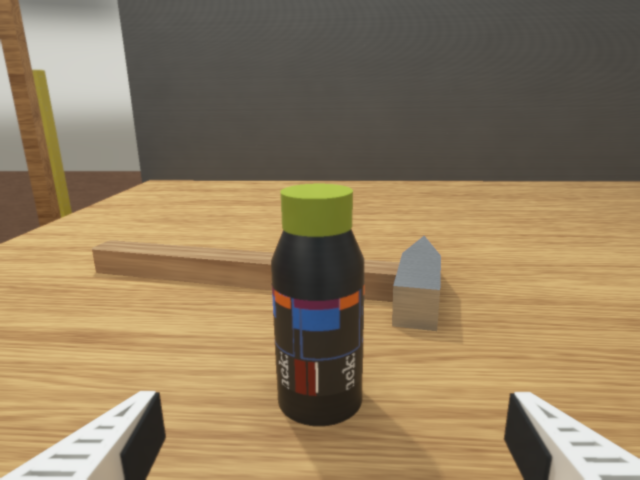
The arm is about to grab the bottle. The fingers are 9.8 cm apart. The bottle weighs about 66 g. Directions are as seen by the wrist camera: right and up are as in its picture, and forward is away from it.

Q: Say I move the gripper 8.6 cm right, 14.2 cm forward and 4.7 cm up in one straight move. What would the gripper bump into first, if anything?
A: The bottle

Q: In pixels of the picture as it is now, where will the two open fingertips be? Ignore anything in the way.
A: [388, 245] and [554, 244]
